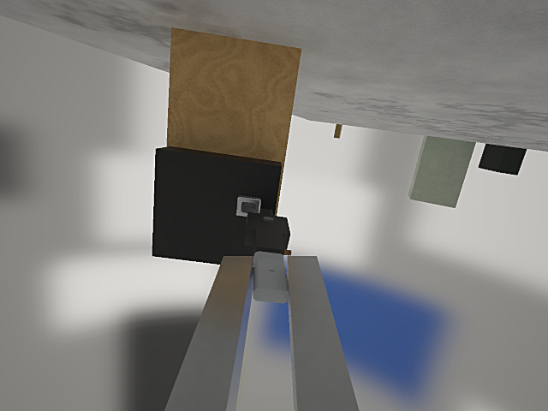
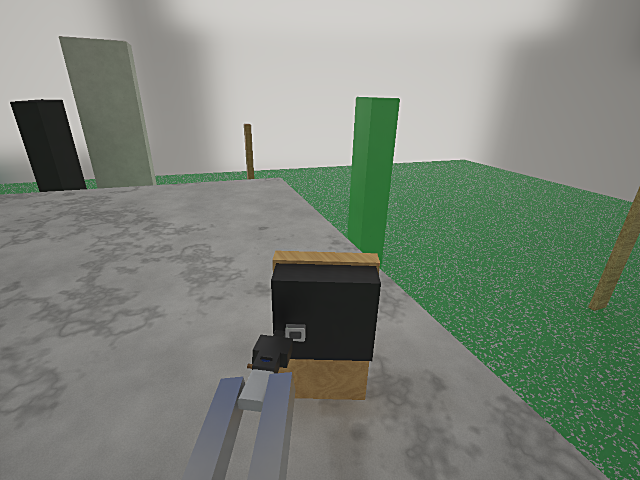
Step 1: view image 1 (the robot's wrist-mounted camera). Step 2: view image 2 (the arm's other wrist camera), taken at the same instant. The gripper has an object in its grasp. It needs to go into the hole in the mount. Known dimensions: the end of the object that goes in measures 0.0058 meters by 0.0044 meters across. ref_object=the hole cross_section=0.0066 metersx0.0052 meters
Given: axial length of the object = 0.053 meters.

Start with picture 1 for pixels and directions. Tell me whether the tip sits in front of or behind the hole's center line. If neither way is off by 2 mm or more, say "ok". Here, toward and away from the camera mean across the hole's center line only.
ok
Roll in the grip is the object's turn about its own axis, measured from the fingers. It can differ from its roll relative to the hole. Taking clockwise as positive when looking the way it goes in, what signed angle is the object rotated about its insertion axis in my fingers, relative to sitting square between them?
11.0°
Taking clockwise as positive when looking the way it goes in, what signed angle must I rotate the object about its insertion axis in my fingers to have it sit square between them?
-11.0°
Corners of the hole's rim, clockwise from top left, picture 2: (289, 331), (301, 331), (301, 339), (289, 338)
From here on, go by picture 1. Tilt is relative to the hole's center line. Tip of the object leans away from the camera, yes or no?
No
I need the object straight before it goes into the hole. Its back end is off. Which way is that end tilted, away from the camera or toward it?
Away from the camera.
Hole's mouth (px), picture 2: (295, 335)
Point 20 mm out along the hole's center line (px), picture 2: (291, 362)
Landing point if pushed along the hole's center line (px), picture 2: (280, 333)
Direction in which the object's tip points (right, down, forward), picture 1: [-0.07, -0.42, 0.90]
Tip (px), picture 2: (280, 333)
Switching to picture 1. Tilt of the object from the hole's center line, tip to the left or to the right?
Left
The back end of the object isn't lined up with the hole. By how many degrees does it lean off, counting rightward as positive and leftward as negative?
+5.7°
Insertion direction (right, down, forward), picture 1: [-0.01, -0.25, 0.97]
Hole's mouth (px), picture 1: (248, 207)
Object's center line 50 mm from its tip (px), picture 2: (252, 399)
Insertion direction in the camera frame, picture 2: [0.01, -0.41, 0.91]
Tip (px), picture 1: (265, 212)
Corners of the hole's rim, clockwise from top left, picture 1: (241, 201), (256, 203), (254, 214), (240, 212)
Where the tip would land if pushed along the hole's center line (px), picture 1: (265, 212)
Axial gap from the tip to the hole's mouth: 0.7 mm
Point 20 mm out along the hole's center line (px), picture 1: (243, 221)
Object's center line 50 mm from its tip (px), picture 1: (270, 288)
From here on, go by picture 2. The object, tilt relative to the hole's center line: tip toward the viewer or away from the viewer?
Away
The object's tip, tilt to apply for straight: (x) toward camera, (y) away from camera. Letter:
x
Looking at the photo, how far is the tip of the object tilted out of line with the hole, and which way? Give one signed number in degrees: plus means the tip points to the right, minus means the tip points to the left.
6.3°
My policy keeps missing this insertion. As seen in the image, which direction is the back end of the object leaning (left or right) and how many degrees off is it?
Left, 6.3 degrees
